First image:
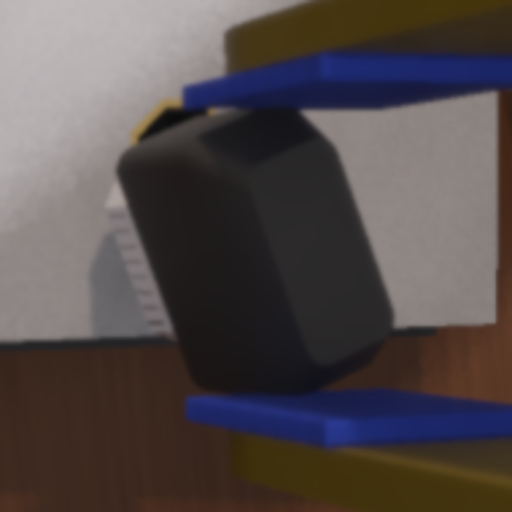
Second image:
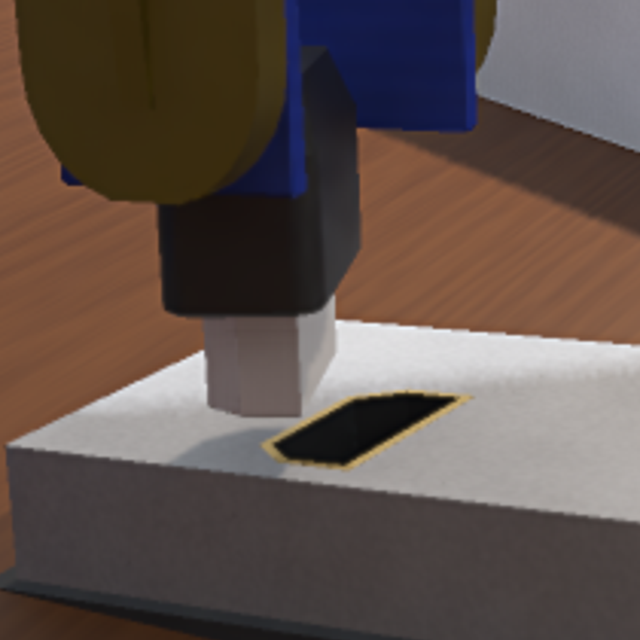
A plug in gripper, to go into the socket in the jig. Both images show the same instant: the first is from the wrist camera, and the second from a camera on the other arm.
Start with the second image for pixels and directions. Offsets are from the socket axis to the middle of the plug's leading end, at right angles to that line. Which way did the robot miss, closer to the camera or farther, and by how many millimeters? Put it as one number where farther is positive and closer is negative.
-3.0 mm
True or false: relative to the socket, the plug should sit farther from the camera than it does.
True
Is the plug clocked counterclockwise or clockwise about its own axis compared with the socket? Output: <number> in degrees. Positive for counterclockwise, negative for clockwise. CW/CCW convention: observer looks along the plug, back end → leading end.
+21
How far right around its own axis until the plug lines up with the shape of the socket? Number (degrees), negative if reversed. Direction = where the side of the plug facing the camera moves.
-21
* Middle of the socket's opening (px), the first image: (173, 200)
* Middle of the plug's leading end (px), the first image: (158, 254)
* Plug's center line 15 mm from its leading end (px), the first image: (232, 253)
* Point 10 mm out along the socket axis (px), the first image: (220, 198)
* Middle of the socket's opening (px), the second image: (359, 426)
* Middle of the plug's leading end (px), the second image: (271, 385)
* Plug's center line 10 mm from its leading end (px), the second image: (266, 280)
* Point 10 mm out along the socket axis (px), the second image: (353, 324)
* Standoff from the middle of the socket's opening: 5.4 mm
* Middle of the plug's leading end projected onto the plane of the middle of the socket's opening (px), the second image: (274, 440)
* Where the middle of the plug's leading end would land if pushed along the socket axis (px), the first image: (135, 254)
